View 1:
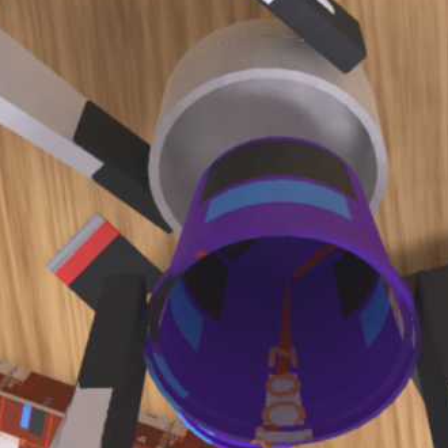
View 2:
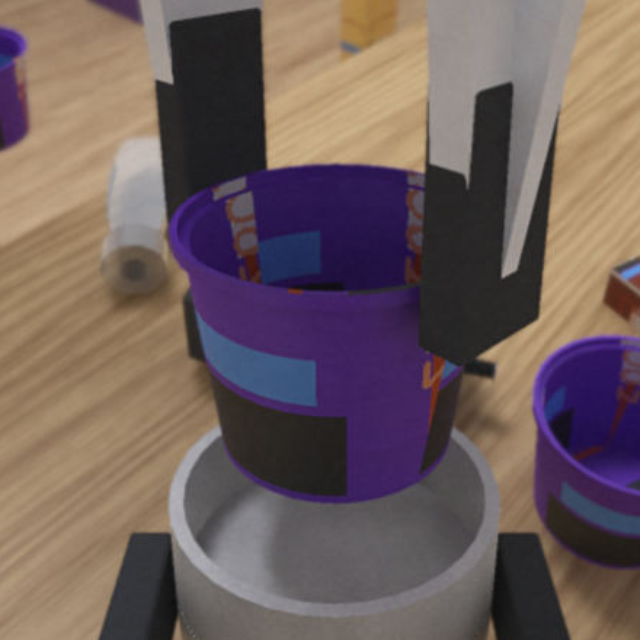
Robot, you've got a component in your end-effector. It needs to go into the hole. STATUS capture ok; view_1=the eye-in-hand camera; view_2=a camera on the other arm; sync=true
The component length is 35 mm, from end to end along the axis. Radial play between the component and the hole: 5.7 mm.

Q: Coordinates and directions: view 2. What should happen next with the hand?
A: It's lined up and straight, so slide it straight in.
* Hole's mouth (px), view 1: (268, 174)
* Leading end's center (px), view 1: (279, 210)
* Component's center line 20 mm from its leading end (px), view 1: (280, 279)
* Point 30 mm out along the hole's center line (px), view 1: (267, 273)
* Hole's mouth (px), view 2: (334, 485)
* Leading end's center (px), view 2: (336, 425)
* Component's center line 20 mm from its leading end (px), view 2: (335, 312)
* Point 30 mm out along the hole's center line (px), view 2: (334, 316)
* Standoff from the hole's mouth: 8.8 mm
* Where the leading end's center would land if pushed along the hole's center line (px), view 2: (336, 471)
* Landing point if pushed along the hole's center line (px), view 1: (278, 184)
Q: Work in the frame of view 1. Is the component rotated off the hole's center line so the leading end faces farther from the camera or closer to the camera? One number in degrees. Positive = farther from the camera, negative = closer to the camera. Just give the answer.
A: 0
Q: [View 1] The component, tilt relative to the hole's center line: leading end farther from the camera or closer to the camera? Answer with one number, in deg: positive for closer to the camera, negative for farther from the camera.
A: 0
